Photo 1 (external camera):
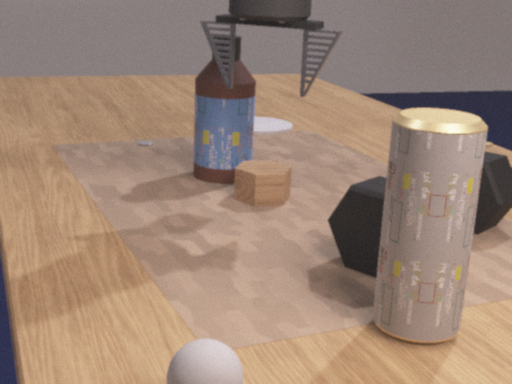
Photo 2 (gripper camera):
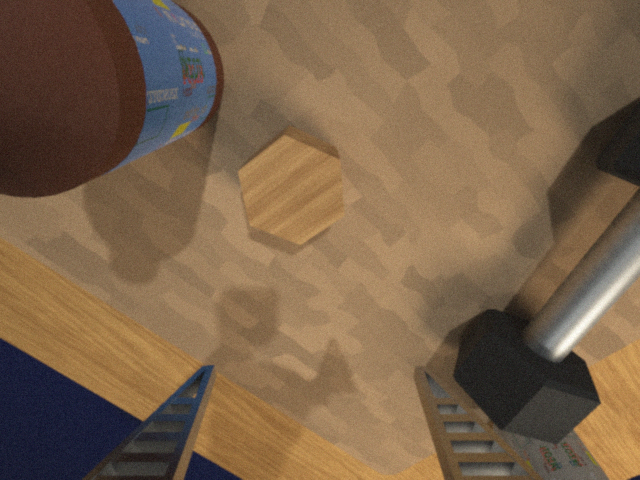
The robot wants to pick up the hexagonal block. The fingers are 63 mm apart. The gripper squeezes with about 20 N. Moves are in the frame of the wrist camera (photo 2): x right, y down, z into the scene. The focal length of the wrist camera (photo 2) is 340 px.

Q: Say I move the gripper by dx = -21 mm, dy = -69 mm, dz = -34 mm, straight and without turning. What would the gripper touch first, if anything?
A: The bottle

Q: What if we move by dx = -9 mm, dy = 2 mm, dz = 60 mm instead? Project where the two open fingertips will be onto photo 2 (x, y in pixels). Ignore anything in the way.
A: [235, 328] and [363, 329]

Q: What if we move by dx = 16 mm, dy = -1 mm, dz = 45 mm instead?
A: [281, 329] and [421, 330]

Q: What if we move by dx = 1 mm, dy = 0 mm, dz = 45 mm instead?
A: [249, 332] and [389, 333]

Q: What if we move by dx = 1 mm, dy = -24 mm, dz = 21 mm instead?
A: [234, 285] and [400, 286]
